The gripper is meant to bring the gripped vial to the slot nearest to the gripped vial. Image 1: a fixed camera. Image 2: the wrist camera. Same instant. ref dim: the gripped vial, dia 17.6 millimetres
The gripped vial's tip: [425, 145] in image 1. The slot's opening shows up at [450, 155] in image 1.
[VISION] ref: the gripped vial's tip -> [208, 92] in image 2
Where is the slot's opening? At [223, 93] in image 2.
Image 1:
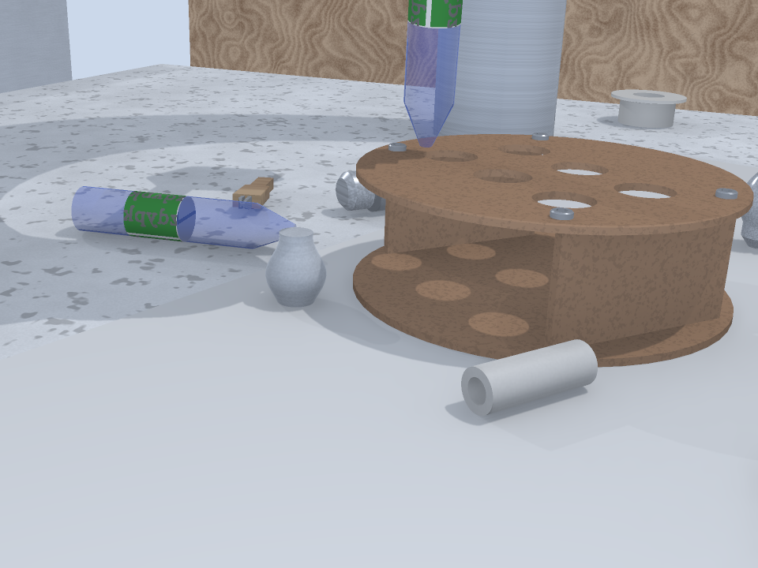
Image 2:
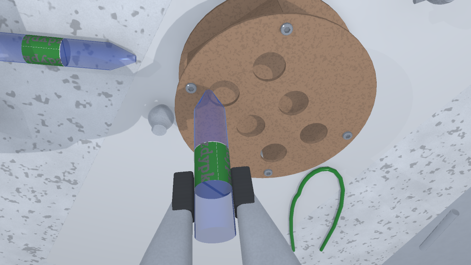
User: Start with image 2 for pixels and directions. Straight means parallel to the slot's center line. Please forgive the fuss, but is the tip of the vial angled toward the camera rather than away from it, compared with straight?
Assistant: Yes

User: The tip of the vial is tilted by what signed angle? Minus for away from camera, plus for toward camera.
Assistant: +9°

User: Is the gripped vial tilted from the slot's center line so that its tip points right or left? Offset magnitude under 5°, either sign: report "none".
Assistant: none

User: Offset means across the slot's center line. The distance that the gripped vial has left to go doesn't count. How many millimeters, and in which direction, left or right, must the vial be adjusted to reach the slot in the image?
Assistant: 9.0 mm, right

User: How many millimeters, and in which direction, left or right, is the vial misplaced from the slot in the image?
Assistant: 9.0 mm, left

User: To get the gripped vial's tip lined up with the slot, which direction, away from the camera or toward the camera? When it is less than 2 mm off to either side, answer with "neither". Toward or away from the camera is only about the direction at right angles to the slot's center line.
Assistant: away

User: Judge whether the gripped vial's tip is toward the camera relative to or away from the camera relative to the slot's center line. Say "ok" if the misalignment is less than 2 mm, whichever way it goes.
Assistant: toward
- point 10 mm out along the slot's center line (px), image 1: [452, 127]
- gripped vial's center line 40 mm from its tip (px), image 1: [433, 32]
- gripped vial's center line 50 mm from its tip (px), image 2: [212, 162]
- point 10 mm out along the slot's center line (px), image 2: [224, 103]
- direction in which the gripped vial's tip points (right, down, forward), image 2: [-0.09, -0.77, 0.63]
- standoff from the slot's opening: 0.26 cm
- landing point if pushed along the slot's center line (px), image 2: [208, 89]
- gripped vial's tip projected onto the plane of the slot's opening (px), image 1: [425, 152]
